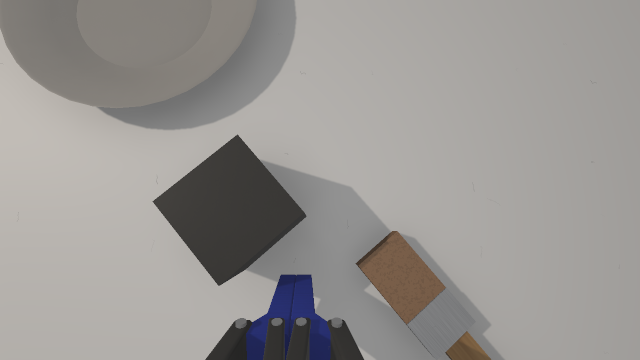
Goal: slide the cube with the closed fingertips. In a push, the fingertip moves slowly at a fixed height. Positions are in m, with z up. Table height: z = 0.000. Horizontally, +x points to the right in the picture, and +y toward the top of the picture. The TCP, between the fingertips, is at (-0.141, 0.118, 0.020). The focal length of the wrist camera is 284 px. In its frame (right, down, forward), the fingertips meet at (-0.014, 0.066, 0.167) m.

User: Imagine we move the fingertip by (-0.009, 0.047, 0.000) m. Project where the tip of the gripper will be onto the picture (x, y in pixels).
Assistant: (282, 211)

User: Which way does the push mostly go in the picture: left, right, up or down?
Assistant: up

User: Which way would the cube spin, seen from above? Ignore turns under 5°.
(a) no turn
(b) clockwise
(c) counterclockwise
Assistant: c

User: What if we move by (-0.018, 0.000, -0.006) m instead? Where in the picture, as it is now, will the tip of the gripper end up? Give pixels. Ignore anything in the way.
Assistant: (267, 289)

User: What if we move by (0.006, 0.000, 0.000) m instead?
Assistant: (306, 291)

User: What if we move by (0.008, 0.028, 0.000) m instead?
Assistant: (309, 243)
